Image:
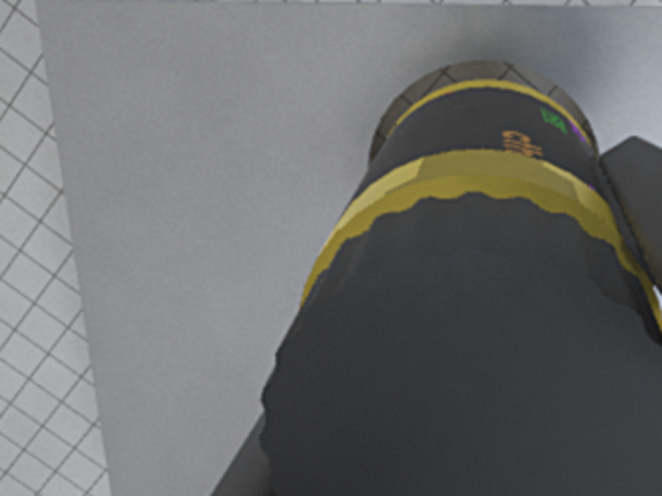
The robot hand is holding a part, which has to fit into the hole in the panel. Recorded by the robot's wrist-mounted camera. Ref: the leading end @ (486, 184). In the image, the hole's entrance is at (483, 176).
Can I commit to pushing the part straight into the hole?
Yes. It's lined up and straight, so push it straight in.
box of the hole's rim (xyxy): [368, 61, 601, 282]
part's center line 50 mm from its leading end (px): (477, 357)
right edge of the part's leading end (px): (584, 191)
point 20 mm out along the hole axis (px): (479, 222)
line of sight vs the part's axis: 20 deg
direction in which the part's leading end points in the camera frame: [0.07, -0.26, 0.96]
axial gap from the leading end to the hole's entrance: 2 mm
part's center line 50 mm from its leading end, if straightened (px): (477, 357)
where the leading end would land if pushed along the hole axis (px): (486, 181)
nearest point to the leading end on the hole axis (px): (482, 180)
